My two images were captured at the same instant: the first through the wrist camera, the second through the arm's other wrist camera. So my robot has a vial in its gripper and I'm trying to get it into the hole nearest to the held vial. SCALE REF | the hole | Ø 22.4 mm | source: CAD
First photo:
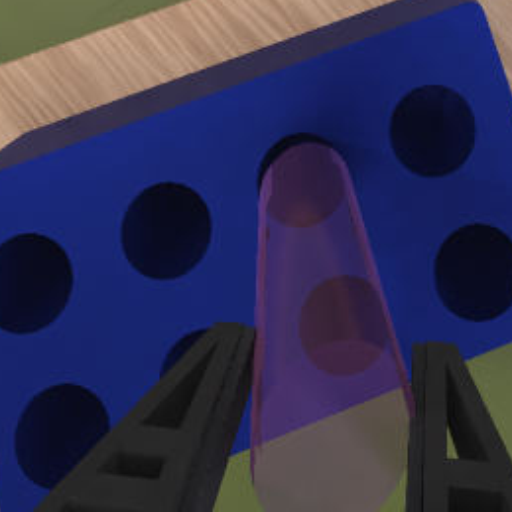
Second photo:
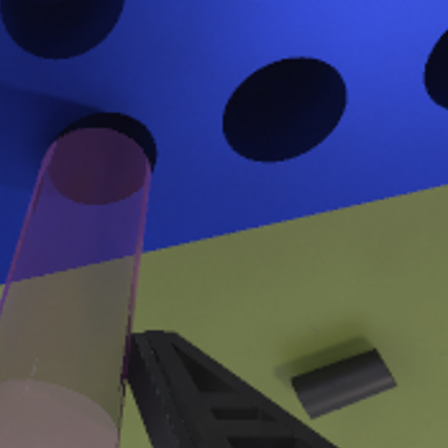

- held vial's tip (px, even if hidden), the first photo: (305, 190)
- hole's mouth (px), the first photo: (301, 179)
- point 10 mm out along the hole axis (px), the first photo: (295, 203)
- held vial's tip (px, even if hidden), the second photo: (95, 172)
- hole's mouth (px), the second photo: (101, 160)
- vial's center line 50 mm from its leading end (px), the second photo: (58, 348)
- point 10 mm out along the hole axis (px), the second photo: (106, 186)
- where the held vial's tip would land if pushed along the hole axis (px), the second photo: (93, 160)
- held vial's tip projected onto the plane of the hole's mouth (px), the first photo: (308, 179)
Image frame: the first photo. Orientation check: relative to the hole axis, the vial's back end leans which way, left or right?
right
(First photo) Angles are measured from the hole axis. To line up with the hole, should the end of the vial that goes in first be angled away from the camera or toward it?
toward
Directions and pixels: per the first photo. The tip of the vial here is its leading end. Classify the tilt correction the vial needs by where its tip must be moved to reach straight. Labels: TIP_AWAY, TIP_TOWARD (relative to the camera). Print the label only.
TIP_TOWARD
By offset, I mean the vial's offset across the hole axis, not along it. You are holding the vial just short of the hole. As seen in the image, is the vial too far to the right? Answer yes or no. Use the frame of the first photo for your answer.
Yes
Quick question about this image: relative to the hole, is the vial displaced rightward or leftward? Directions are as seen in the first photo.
It's displaced rightward.
